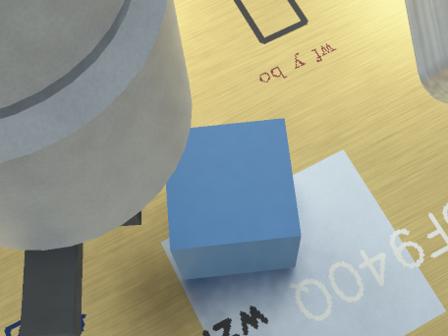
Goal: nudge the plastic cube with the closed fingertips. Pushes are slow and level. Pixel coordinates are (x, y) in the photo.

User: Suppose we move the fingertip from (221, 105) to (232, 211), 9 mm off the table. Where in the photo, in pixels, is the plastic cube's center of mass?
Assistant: (231, 202)

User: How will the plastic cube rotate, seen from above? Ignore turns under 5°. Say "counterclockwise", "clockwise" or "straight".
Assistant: straight
